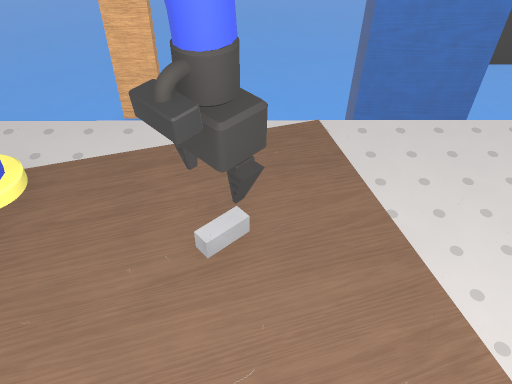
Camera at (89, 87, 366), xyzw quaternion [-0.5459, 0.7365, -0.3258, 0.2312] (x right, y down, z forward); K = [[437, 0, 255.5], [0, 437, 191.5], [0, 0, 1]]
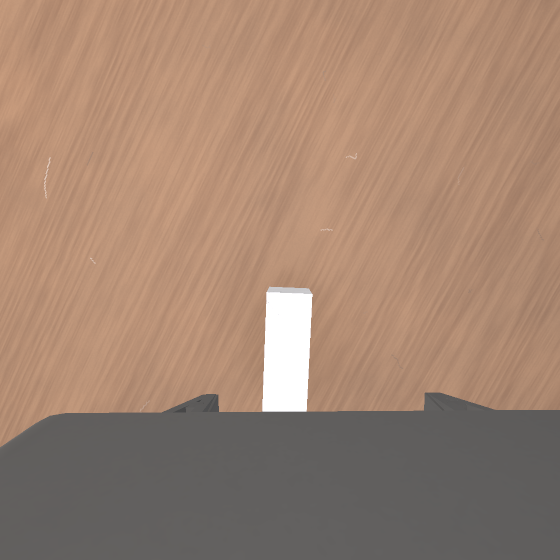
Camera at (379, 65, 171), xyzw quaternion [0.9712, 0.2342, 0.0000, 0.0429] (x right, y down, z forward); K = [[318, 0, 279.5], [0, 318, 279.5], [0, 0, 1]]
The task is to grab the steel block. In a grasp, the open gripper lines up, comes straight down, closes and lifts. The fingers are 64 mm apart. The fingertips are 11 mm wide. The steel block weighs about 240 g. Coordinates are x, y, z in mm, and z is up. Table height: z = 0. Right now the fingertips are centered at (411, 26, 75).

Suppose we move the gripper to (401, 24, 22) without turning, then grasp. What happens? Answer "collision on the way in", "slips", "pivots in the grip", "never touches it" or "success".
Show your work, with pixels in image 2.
Open fingertips: (221, 350) and (354, 349)
Their height above the table: 22 mm
Way in: clear.
The fingers overlap it by 3 mm from their tips.
Width at the pads: 21 mm
Once gripped, the pads press on it head-on.
Weight: about 240 g
Center of mass: (286, 346), 1 mm horizontally from the middle of where it's gripped
The pads can hold that.
Answer: success
